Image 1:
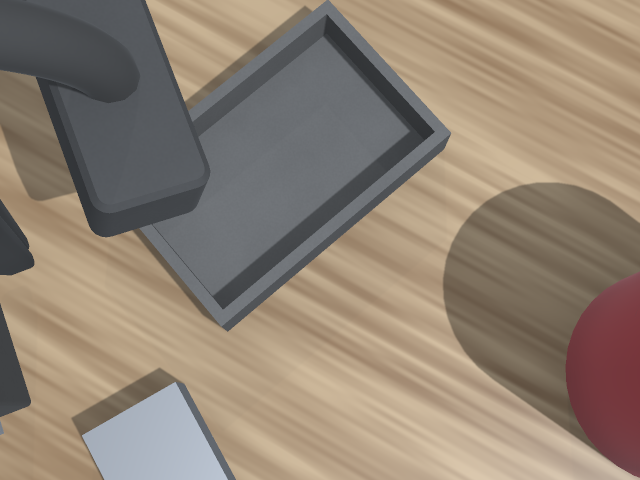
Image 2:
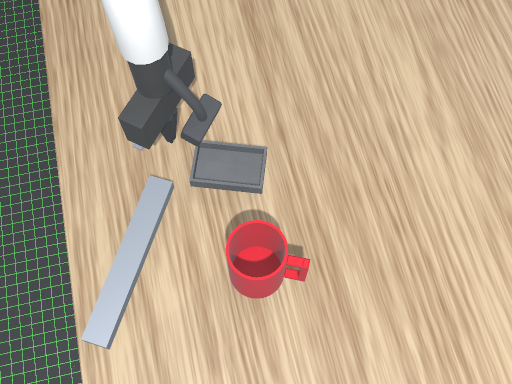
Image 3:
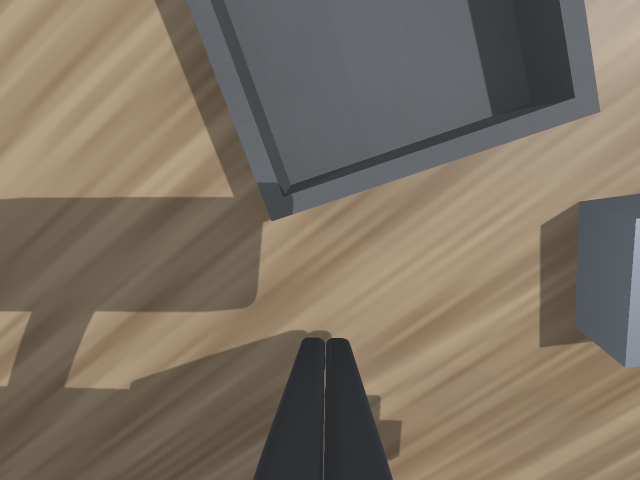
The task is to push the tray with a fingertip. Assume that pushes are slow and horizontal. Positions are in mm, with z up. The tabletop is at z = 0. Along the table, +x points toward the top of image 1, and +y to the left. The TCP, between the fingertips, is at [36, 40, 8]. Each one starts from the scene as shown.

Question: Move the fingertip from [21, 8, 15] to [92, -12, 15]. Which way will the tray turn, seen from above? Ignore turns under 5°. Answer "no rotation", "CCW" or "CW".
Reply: CW

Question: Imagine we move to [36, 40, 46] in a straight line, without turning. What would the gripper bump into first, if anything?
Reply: Nothing

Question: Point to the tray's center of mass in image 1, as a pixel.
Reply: [278, 167]
